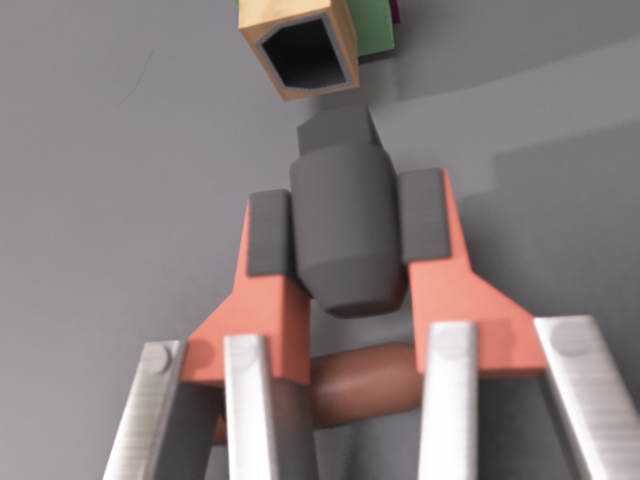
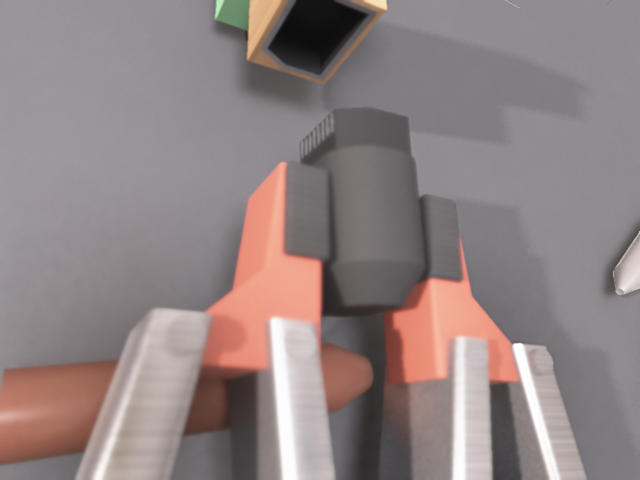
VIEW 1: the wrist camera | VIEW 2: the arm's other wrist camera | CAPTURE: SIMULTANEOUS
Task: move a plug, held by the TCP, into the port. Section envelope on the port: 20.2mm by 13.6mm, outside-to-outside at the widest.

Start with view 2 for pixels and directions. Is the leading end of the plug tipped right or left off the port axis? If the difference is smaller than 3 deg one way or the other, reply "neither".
neither
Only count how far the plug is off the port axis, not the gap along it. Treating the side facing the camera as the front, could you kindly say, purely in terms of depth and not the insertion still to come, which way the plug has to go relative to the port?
Toward the front
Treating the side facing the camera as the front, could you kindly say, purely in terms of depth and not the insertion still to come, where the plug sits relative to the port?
Behind it
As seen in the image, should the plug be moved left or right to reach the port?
Left
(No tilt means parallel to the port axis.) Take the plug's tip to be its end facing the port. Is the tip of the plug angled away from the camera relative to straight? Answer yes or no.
no
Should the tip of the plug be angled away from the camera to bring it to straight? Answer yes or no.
yes
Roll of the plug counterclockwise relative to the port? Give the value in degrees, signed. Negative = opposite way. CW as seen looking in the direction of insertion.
0
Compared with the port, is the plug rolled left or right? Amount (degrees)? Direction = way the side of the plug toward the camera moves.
0 deg
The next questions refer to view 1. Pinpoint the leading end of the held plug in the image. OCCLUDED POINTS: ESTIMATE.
[341, 135]
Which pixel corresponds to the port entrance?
[304, 59]
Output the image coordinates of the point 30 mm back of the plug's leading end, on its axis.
[360, 289]
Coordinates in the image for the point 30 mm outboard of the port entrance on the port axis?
[306, 190]
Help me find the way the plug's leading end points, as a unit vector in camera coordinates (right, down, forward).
[-0.10, -0.95, 0.31]
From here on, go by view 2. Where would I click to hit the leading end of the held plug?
[347, 132]
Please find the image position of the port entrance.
[312, 36]
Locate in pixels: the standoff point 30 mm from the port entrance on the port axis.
[313, 174]
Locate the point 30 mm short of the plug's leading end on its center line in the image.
[355, 289]
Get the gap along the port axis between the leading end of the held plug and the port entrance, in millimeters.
20 mm
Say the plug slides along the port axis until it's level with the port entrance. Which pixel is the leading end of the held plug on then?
[344, 47]
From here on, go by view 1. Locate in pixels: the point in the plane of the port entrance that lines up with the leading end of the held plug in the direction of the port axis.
[337, 52]
